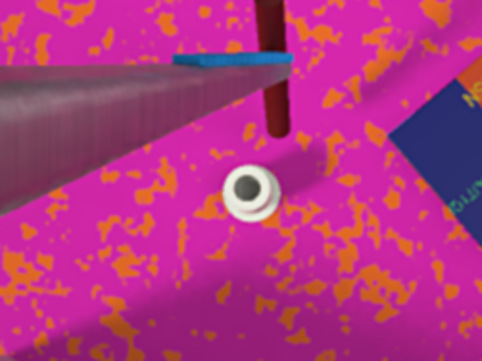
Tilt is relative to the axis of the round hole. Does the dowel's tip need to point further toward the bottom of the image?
No
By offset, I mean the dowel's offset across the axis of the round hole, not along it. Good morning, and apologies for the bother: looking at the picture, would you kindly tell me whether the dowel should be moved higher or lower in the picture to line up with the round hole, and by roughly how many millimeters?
Lower, by 15.4 mm
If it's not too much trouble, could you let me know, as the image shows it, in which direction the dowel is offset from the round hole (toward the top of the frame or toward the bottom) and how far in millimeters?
Toward the top of the frame, 15.4 mm
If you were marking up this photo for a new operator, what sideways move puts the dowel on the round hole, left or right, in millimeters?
Left, 8.6 mm
